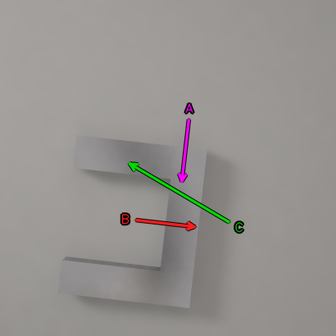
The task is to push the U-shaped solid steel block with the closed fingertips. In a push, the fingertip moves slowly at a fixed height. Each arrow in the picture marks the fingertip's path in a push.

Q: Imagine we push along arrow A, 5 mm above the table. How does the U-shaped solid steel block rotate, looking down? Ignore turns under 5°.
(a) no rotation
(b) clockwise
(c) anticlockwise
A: b
